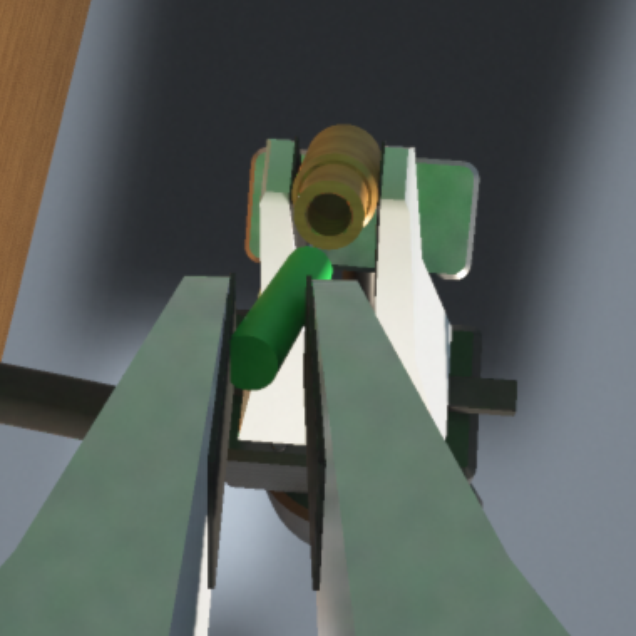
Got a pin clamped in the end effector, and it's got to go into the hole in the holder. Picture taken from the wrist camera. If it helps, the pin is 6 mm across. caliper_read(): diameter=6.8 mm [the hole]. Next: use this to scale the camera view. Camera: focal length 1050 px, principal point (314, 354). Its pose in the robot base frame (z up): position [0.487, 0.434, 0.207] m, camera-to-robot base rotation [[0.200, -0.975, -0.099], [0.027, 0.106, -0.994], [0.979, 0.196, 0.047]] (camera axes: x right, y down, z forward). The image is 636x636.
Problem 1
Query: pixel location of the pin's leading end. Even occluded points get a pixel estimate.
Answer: (308, 269)
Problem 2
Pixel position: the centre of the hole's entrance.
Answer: (329, 215)
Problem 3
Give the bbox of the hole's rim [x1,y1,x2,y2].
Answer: [307, 193, 351, 236]
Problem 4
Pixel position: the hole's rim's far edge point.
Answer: (323, 236)
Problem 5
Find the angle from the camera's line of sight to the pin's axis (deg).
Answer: 21.8°
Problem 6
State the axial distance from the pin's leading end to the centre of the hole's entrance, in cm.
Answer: 3.2 cm
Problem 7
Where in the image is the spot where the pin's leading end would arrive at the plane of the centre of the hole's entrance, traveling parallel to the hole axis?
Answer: (328, 200)
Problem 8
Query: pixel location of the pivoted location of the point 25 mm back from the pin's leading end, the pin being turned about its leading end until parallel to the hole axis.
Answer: (285, 348)
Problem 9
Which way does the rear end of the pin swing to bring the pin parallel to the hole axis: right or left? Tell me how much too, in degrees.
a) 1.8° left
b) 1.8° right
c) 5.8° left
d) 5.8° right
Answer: d
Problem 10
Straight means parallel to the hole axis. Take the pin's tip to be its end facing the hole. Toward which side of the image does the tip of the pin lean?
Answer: Right
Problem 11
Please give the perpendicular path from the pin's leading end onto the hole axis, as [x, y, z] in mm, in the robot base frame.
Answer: [-2.2, -0.7, 0.5]
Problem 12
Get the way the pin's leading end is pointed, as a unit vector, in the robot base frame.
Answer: [0.33, -0.93, 0.16]
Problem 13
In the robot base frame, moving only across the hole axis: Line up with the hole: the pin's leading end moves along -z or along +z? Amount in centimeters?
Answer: +z, 0.1 cm
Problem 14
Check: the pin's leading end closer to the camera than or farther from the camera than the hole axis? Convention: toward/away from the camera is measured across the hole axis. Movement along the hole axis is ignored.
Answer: closer
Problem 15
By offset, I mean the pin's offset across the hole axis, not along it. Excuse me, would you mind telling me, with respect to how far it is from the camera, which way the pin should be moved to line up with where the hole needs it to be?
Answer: Farther from the camera
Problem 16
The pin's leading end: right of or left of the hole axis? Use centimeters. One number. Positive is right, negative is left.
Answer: -0.1
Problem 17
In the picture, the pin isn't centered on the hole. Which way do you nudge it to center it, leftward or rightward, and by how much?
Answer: Rightward, 1 mm
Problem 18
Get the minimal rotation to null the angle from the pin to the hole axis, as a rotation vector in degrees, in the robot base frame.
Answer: [6, 2, -1]
